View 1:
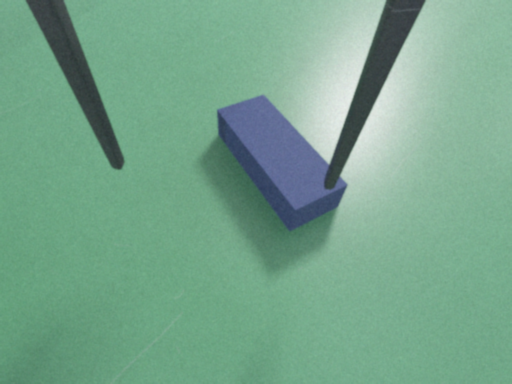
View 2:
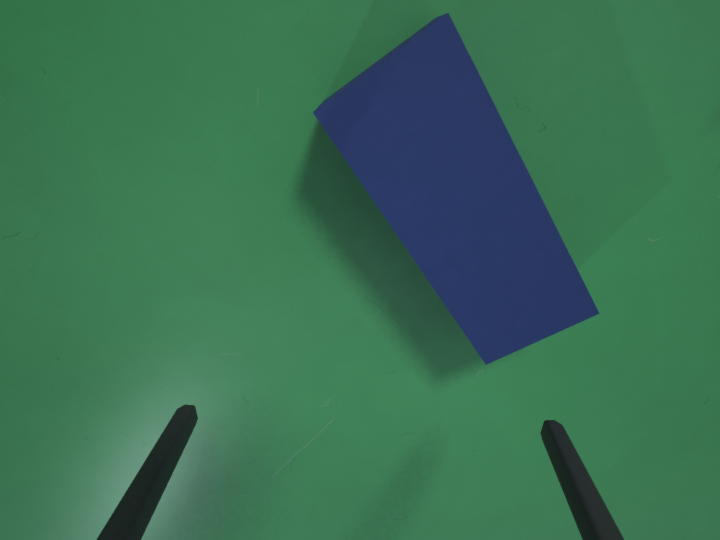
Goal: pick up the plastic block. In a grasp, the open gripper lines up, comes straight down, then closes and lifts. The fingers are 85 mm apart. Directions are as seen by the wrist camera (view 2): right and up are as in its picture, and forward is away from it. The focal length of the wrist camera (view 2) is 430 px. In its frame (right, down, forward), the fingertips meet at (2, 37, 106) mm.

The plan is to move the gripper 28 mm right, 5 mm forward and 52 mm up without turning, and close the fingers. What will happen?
It's held firmly, and lifts cleanly.

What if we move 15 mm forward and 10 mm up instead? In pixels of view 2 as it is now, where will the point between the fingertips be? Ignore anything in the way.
(366, 365)

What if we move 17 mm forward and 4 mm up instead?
(366, 384)

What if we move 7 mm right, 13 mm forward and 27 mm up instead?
(391, 306)

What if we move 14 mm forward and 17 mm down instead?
(366, 465)

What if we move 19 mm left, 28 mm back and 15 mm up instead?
(267, 390)
